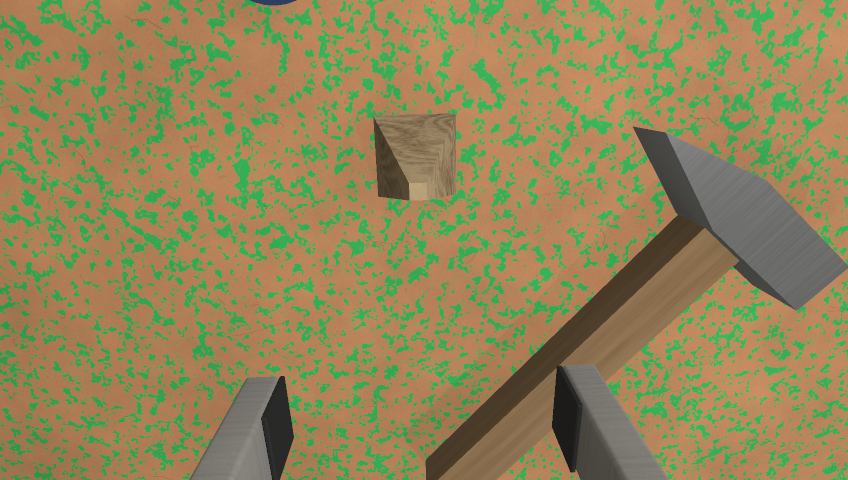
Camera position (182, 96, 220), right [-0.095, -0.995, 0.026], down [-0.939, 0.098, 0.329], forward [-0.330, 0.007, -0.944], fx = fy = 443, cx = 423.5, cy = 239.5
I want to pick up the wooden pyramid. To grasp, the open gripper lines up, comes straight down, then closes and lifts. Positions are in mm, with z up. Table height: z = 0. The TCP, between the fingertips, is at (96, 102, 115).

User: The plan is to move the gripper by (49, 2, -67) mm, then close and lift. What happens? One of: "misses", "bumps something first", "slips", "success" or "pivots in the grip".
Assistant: success

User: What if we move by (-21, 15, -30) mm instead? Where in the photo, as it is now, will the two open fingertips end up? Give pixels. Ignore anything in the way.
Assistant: (280, 401) and (487, 393)
